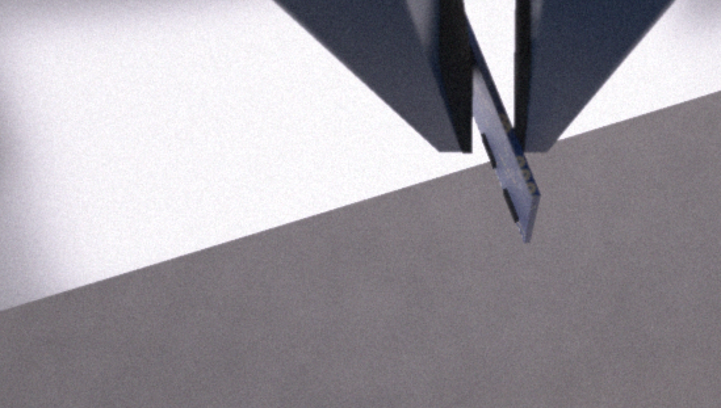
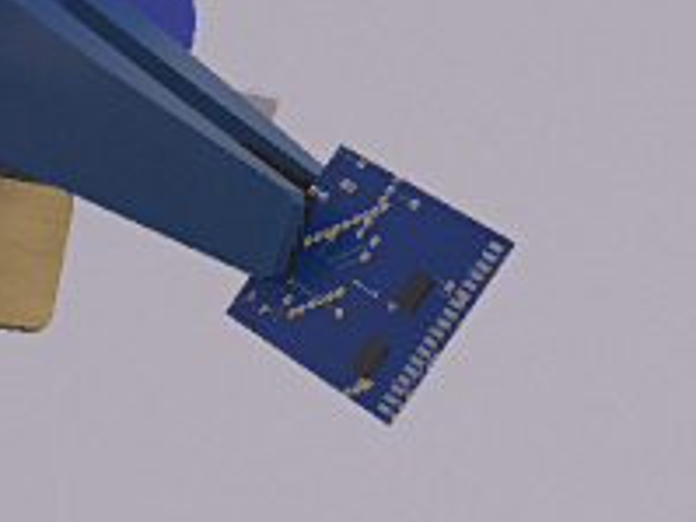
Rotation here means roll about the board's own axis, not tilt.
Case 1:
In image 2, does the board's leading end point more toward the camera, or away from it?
toward

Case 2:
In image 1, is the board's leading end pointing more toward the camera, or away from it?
away

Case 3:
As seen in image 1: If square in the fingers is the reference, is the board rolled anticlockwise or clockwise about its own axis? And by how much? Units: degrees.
anticlockwise, 22 degrees

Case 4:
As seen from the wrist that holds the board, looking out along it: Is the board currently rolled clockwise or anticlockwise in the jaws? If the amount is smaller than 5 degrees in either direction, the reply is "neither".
anticlockwise
